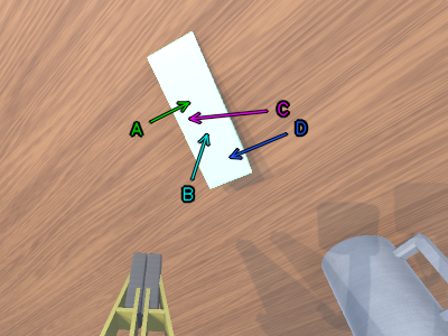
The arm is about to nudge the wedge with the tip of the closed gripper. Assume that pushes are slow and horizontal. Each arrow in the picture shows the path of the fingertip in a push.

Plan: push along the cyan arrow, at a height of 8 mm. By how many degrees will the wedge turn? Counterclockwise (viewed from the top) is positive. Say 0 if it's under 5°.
20
